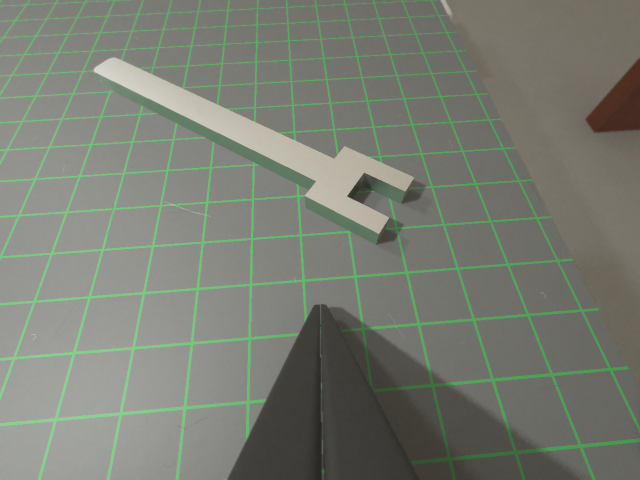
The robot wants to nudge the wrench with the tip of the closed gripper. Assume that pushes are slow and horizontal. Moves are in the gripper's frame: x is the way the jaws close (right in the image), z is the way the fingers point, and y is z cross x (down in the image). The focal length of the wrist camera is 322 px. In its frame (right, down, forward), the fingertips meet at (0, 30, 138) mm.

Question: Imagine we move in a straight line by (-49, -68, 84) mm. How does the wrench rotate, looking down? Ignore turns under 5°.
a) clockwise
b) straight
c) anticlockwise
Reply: b
